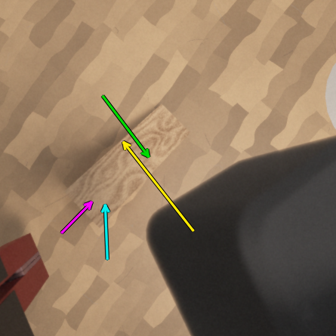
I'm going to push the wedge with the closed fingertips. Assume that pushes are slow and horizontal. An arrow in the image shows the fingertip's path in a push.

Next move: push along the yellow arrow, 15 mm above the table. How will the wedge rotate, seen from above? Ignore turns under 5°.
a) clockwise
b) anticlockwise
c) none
b

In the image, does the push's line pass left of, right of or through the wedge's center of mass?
Right of it

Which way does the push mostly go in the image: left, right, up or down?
up
